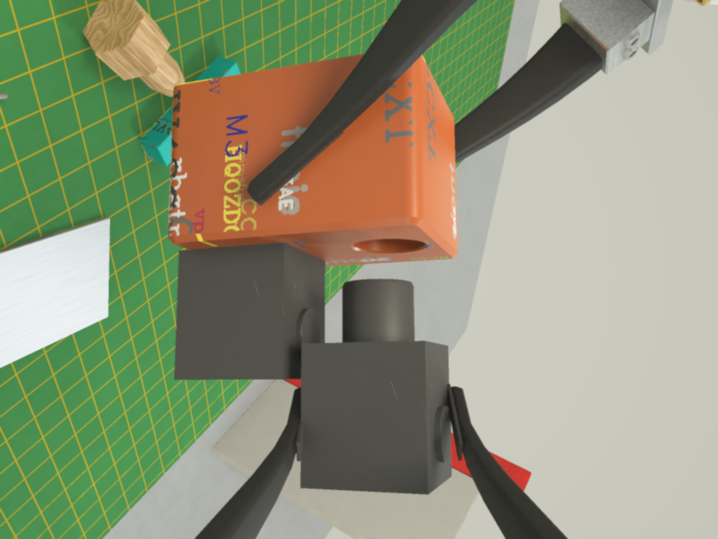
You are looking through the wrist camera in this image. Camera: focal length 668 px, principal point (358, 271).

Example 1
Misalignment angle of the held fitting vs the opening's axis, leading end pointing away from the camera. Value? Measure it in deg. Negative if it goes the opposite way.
0
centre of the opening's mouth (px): (389, 246)
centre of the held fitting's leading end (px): (377, 283)
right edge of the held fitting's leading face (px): (411, 283)
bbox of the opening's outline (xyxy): [353, 239, 425, 253]
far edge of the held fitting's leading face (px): (378, 287)
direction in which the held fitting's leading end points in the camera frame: [-0.01, -0.99, 0.15]
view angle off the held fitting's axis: 82 degrees
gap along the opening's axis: 9.7 mm
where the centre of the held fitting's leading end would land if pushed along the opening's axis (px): (377, 247)
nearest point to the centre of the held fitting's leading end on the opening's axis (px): (389, 282)
